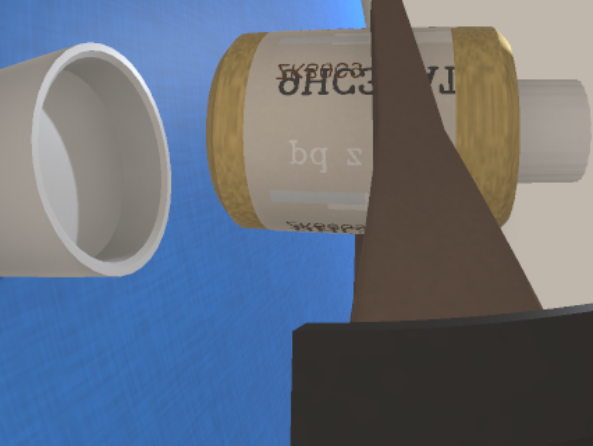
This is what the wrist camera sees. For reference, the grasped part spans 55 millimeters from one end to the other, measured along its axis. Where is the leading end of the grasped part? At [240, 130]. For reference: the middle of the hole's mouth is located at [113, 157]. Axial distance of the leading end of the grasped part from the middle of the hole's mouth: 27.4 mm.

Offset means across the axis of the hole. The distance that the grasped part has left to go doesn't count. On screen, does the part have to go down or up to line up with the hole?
Down

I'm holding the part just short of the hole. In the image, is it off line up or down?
up
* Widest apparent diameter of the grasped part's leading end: 169 px
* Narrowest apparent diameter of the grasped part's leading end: 61 px
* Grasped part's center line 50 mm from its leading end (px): [544, 130]
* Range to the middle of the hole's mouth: 10.2 cm
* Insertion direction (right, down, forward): [-0.96, 0.17, 0.21]
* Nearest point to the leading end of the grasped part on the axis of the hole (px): [243, 136]
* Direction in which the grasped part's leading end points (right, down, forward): [-0.98, 0.00, 0.21]
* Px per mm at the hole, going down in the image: 5.2
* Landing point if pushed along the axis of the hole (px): [110, 152]

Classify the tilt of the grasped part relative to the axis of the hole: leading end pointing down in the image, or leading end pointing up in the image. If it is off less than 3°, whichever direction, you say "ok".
Up
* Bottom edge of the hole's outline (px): [132, 258]
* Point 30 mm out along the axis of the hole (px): [257, 134]
